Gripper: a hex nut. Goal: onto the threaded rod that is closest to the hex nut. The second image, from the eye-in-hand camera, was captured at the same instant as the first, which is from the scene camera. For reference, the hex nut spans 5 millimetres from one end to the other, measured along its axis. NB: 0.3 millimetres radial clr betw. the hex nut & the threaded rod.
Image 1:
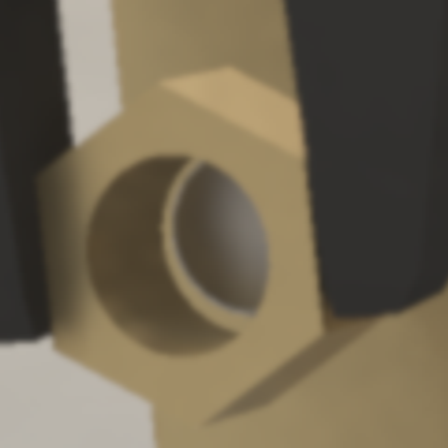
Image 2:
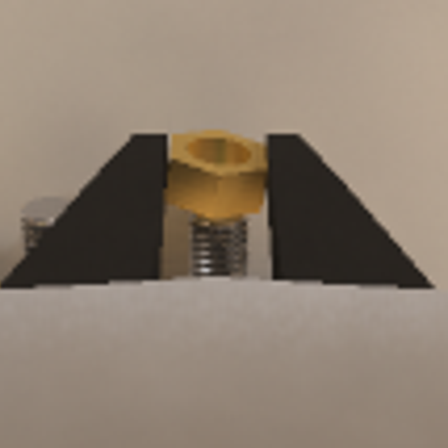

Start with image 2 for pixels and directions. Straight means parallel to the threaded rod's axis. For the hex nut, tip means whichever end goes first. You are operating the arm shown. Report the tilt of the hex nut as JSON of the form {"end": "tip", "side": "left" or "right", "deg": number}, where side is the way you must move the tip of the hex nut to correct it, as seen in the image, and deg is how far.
{"end": "tip", "side": "right", "deg": 7}
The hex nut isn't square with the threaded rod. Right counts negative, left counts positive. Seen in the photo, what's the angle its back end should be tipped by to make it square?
7°
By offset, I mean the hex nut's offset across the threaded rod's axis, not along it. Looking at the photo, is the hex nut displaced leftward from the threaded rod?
Yes
